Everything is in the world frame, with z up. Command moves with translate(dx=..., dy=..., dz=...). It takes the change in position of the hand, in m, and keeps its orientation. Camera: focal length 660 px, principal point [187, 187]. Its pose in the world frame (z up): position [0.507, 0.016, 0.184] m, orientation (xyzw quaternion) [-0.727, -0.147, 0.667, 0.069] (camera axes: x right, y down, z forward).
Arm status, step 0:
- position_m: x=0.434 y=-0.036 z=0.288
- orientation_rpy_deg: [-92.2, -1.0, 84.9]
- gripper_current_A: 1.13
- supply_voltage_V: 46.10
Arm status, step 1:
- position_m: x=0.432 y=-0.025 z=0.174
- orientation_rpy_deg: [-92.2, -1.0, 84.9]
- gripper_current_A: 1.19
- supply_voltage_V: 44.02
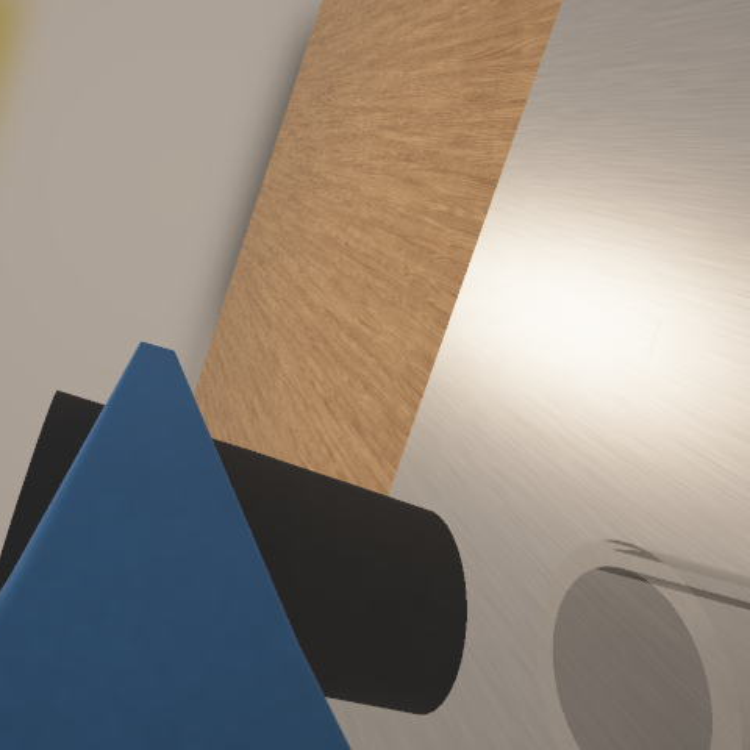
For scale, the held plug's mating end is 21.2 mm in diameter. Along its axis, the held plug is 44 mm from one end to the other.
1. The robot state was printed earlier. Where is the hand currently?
x=0.432 y=-0.025 z=0.174

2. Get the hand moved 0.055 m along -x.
translate(dx=-0.055, dy=0.000, dz=0.000)
